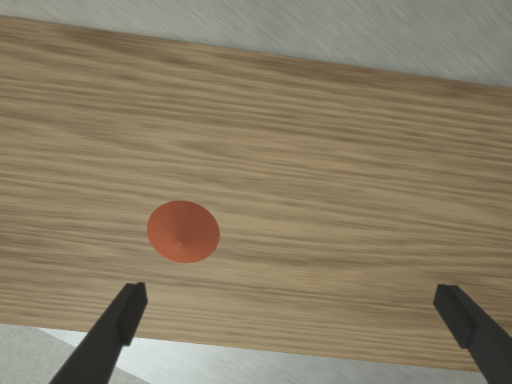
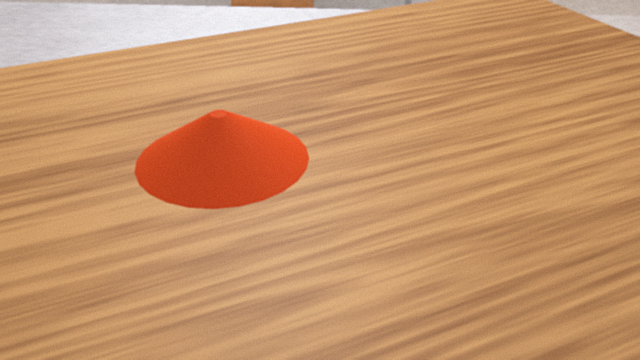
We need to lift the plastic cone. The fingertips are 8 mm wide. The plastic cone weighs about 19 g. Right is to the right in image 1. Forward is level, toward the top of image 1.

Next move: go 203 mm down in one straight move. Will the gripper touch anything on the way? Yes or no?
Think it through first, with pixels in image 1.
Path of the gripper's tip: (290, 292) to (271, 129)
Height above the table: 174 mm to -28 mm
After 174 mm, a finger hits the table at (335, 134).
Answer: Yes
